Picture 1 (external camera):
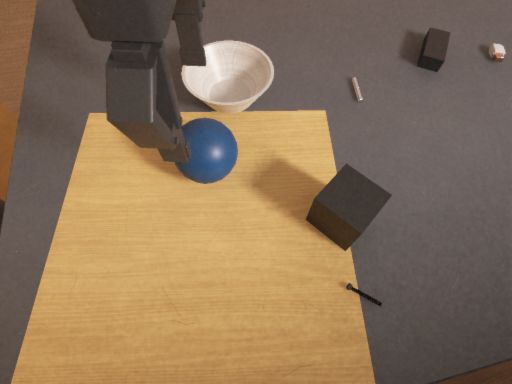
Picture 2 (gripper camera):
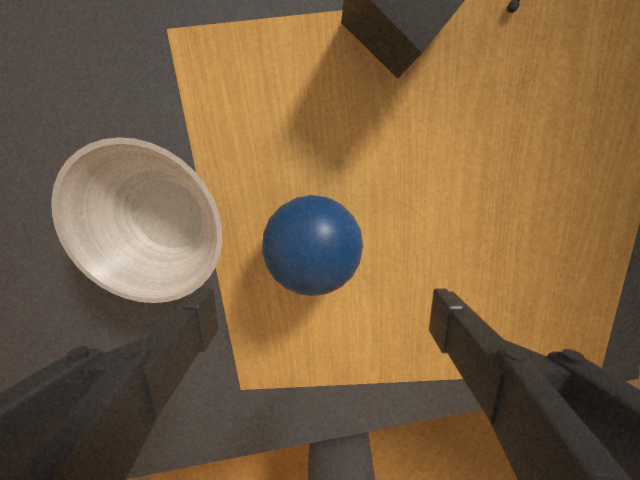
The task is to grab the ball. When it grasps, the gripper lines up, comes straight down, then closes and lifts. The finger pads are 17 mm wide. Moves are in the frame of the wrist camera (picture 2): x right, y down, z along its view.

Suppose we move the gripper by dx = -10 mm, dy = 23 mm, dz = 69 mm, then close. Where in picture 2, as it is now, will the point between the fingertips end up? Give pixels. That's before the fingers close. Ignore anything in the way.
[307, 318]

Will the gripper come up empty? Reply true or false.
true

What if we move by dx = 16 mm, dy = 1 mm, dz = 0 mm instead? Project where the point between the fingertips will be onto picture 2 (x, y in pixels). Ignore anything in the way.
[361, 312]

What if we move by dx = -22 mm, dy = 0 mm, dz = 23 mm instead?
[278, 298]

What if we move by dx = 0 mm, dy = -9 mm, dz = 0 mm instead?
[322, 287]

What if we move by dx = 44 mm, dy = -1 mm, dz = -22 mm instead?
[450, 321]
